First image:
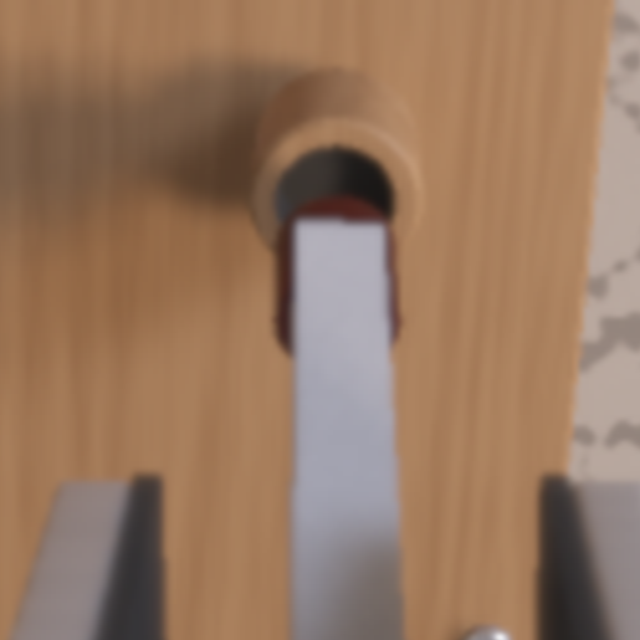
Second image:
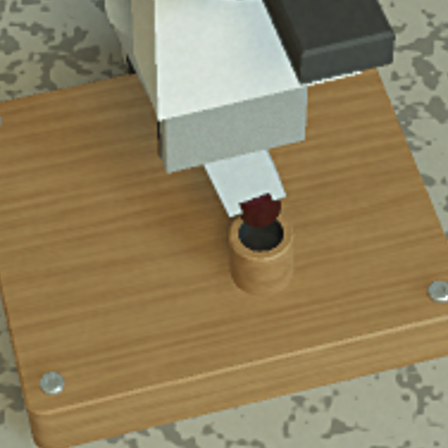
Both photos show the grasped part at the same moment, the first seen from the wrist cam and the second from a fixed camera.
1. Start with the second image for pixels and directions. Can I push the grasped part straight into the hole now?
Not yet. Swing the grasped part's back end 13 deg right and 5 deg farther from the camera, pivoting on its tip. Then push it straight in.
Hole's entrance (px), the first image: (335, 202)
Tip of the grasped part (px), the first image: (335, 243)
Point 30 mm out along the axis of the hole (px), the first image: (331, 412)
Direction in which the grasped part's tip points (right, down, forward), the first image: [-0.02, -0.53, 0.85]
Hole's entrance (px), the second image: (261, 233)
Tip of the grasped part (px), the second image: (260, 209)
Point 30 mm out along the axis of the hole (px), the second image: (258, 130)
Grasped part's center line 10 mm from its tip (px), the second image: (247, 181)
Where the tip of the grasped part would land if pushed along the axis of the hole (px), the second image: (261, 233)
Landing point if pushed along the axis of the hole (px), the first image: (336, 201)
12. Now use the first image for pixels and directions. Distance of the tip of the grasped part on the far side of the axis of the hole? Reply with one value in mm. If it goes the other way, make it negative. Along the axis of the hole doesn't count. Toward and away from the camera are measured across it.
0
